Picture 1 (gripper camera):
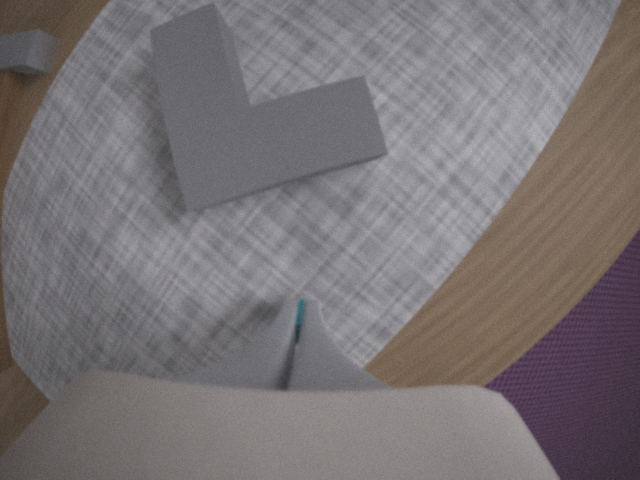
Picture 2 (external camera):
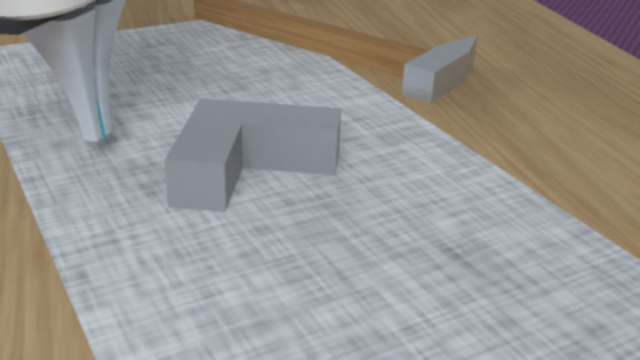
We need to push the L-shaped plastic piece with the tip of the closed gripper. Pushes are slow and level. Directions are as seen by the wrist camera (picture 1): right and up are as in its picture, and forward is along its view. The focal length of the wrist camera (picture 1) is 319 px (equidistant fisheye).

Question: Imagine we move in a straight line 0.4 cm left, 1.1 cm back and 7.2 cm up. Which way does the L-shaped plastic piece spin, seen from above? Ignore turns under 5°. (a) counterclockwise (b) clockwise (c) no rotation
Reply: a
